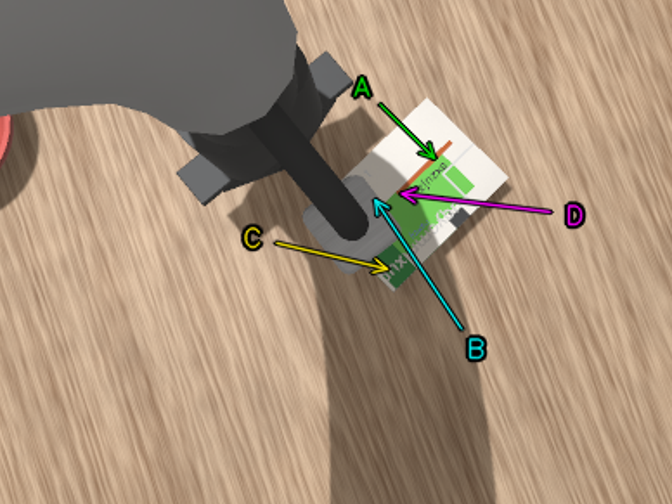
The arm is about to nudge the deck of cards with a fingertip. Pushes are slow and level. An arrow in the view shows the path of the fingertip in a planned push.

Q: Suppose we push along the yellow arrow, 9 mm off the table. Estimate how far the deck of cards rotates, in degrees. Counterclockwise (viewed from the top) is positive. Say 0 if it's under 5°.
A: 20
